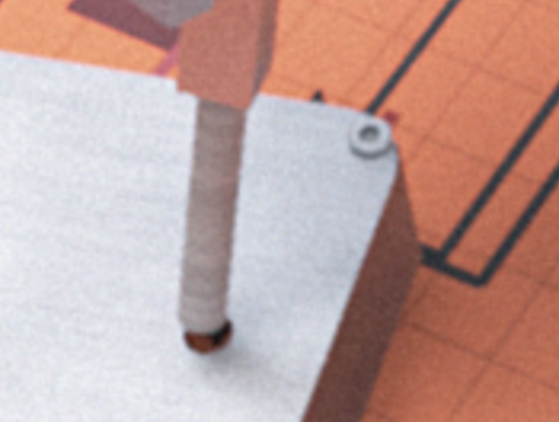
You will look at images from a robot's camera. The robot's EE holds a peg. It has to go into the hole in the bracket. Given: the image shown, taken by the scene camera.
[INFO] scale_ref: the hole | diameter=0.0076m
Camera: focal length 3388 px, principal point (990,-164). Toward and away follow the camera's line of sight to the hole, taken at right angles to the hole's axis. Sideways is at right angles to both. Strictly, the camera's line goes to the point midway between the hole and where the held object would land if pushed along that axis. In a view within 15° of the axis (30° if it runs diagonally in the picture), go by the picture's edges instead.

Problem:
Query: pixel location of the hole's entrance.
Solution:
(208,332)

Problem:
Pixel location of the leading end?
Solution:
(201,315)

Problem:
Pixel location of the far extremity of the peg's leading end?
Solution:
(195,299)

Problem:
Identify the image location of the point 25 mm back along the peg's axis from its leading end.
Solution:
(214,186)

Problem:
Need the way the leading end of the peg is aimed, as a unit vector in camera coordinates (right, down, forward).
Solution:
[-0.20, 0.82, 0.54]

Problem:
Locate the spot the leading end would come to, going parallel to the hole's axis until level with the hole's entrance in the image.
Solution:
(207,336)

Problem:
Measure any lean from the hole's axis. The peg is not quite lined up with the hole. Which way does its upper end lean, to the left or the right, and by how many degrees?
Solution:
To the right, 16°

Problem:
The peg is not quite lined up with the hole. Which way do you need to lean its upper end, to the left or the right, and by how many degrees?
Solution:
To the left, 16°

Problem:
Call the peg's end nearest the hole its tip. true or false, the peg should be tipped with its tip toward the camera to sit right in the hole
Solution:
false

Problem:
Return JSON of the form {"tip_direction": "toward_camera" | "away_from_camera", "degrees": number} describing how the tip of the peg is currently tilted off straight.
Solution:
{"tip_direction": "toward_camera", "degrees": 10}

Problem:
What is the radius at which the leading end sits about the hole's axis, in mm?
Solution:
0.6
